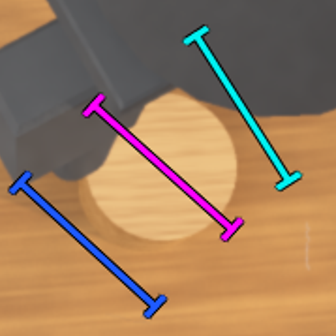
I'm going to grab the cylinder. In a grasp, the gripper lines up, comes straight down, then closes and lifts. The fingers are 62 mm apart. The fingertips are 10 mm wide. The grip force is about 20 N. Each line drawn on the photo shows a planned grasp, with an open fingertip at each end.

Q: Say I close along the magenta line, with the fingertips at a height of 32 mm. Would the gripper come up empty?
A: No
